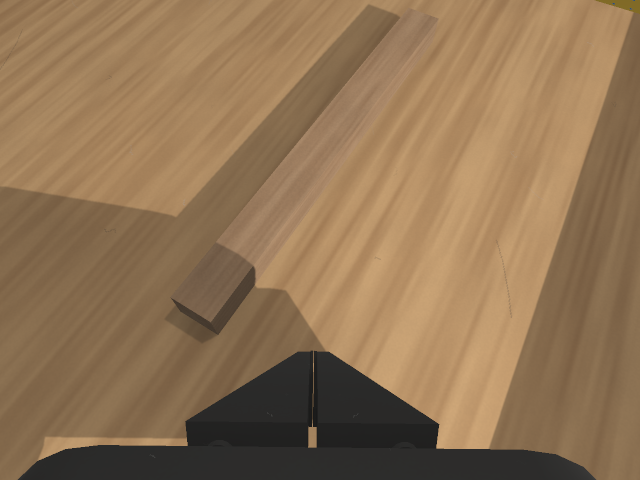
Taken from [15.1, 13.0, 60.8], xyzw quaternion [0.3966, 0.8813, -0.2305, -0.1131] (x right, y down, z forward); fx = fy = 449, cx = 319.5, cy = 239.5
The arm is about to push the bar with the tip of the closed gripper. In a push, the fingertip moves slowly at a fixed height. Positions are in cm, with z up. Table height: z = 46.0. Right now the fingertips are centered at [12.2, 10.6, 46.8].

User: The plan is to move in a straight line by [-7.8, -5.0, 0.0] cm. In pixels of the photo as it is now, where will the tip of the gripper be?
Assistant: [348, 137]

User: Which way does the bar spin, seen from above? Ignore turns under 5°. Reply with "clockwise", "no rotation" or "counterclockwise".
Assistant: no rotation
